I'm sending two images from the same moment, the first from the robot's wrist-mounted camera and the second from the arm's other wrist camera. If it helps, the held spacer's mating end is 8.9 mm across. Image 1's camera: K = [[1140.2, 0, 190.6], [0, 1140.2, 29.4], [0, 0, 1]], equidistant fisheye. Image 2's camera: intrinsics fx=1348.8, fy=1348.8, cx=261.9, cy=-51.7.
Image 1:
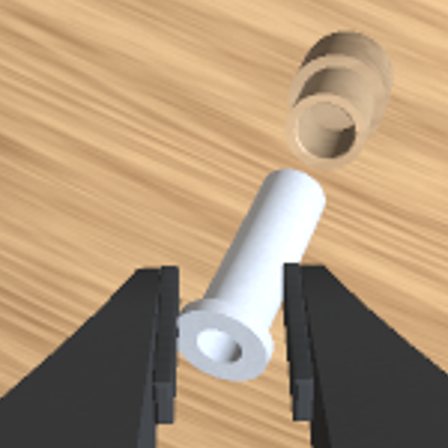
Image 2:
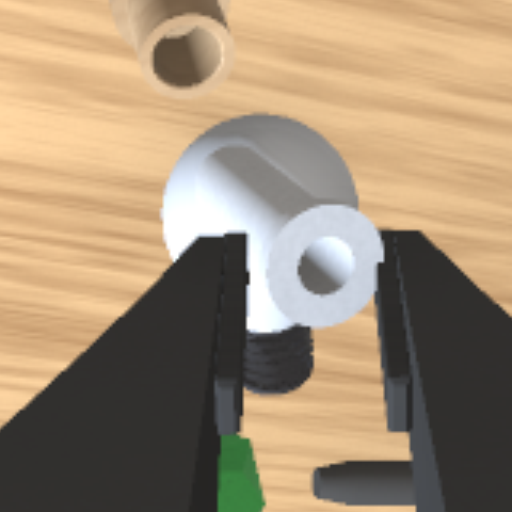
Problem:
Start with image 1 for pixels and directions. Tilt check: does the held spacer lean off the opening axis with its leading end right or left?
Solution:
right
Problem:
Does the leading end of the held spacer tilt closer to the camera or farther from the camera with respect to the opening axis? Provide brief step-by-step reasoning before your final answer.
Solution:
Leading end at x=293, y=194
20 mm back along its center line: x=244, y=296
If it were straight, that would be at x=266, y=259
The difference has a component of 47.5 px farther from the camera
At about 7.15 px/mm, that's 47.5 / 7.15 = 6.6 mm
Its rear end leans asin(6.6 / 20) = 19° that way, so its leading end points closer to the camera
=> closer
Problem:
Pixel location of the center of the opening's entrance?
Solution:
x=325, y=132
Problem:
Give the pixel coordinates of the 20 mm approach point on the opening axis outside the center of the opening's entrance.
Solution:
x=306, y=180
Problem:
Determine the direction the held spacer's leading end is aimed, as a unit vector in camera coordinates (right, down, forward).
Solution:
[0.37, -0.52, 0.77]
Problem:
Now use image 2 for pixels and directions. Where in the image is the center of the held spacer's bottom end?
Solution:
x=231, y=183
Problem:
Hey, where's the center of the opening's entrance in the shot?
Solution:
x=188, y=57
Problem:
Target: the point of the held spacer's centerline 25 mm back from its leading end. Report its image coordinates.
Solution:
x=312, y=253
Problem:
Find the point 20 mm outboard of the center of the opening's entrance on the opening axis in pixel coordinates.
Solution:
x=214, y=140
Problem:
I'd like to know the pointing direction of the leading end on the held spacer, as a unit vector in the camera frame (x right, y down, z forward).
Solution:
[-0.33, -0.11, 0.94]
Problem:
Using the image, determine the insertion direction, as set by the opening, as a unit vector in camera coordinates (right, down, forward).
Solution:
[-0.21, -0.42, 0.88]
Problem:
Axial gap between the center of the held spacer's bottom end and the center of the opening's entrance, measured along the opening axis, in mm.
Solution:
27.6 mm
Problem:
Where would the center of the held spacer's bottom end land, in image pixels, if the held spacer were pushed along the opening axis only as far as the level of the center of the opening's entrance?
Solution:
x=193, y=63
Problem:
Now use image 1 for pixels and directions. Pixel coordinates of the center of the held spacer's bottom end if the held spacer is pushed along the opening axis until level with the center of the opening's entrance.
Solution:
x=321, y=126
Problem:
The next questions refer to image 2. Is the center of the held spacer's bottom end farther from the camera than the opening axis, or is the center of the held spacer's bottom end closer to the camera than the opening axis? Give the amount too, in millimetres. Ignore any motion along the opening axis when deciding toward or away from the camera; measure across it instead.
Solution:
farther, 1.1 mm
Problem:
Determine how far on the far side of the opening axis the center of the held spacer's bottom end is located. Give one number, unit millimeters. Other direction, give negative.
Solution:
+1.1
